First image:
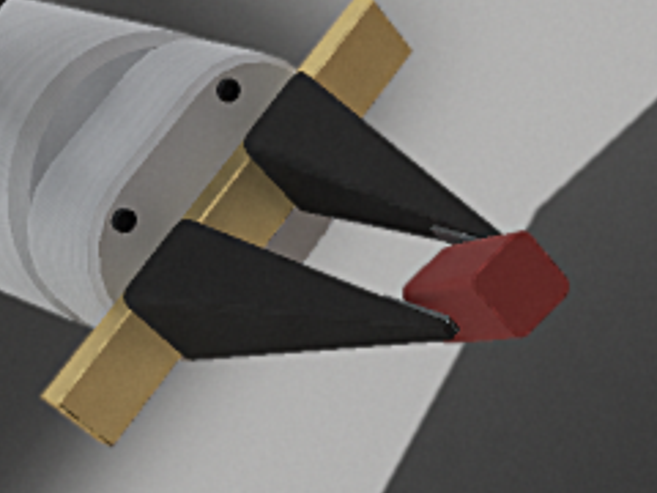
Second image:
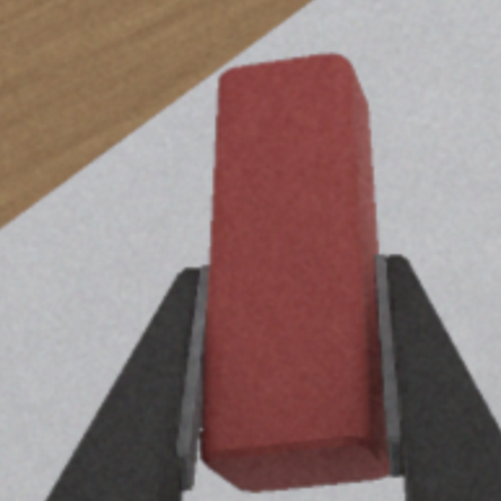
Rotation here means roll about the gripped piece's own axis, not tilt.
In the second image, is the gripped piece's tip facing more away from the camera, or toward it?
Away
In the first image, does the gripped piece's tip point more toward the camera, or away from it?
Toward
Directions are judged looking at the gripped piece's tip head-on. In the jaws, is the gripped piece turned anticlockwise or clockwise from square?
Clockwise
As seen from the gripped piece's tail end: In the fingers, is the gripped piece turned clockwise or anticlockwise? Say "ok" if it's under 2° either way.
Anticlockwise
